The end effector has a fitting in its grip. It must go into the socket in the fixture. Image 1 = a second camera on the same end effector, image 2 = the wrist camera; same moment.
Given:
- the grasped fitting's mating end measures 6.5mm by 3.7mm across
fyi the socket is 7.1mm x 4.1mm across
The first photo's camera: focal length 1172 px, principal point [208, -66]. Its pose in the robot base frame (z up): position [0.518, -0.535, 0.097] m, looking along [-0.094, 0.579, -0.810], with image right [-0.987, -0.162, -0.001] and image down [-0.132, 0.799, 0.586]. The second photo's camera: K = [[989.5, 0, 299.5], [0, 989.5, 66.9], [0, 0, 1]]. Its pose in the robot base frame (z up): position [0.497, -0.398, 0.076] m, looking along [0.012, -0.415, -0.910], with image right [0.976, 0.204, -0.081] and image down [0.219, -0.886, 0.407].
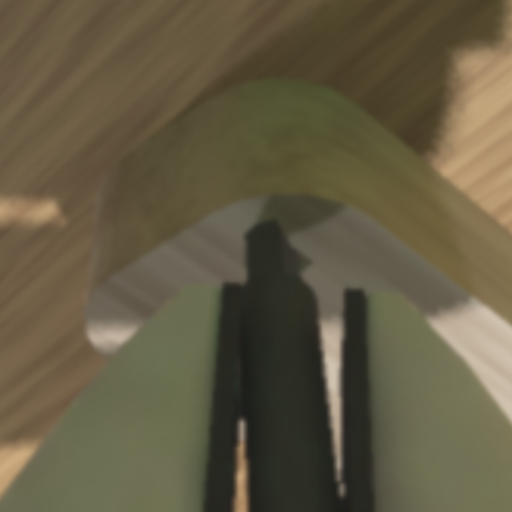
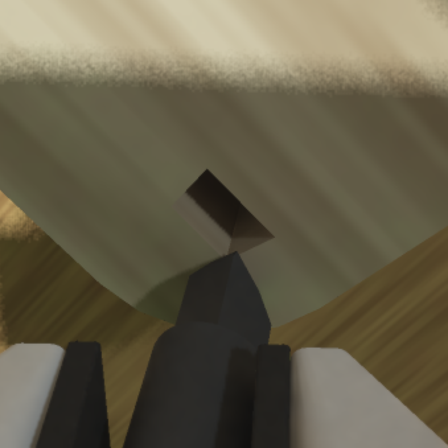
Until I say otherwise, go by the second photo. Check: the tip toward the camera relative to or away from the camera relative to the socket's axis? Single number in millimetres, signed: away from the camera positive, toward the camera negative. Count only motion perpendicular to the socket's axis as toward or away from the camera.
4.2
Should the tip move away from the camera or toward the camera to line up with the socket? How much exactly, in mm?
Toward, 4.2 mm
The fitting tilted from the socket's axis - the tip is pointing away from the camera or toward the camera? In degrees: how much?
Toward, 5°
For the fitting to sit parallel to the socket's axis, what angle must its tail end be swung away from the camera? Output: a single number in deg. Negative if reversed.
-5
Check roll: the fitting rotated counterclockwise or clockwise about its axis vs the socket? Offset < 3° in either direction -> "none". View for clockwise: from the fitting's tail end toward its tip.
Clockwise
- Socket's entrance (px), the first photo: [281, 258]
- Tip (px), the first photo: [272, 232]
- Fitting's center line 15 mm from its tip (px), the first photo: [281, 350]
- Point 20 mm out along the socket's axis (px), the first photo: [292, 434]
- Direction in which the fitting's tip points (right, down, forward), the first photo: [-0.01, -0.51, 0.86]
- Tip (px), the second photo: [234, 274]
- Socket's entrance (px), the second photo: [219, 218]
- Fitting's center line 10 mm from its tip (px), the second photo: [209, 381]
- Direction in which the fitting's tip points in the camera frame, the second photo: [0.10, -0.49, 0.87]
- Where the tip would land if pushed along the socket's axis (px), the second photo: [235, 272]
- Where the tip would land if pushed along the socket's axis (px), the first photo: [272, 230]
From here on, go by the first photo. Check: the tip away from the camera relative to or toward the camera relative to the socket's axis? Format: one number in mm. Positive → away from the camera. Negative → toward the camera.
-4.5
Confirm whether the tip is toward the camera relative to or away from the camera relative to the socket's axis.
Toward
